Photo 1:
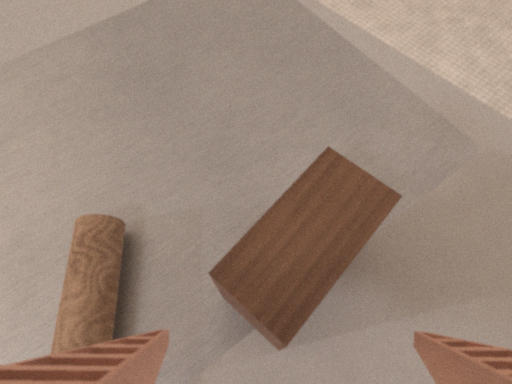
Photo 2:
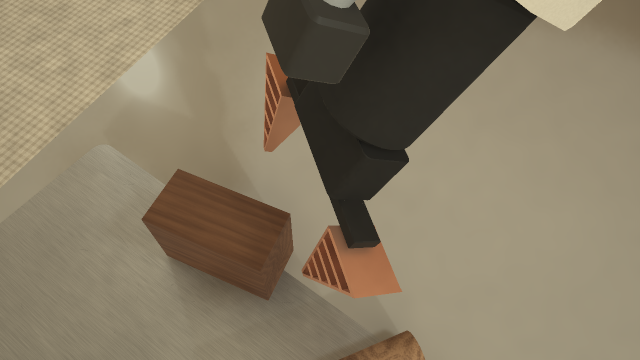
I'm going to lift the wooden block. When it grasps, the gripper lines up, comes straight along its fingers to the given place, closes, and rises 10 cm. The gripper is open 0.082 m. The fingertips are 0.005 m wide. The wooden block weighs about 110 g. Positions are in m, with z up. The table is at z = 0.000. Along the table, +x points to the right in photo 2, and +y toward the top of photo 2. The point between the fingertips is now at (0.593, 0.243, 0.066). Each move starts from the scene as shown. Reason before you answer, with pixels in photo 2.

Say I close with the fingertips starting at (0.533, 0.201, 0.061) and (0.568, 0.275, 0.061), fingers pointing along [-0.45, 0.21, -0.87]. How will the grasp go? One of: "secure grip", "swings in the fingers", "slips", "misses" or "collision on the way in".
Open fingertips: (173, 277) and (247, 164)
Their height above the table: 0.061 m
Way in: clear.
Between the pads: nothing. They close 0.004 m short of it.
Answer: misses

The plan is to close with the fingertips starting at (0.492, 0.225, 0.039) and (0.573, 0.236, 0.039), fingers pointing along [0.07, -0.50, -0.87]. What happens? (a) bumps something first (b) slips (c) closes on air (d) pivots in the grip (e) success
Open fingertips: (122, 251) and (255, 236)
Their height above the table: 0.039 m
Way in: a finger hits the wooden block at (251, 206).
Answer: a
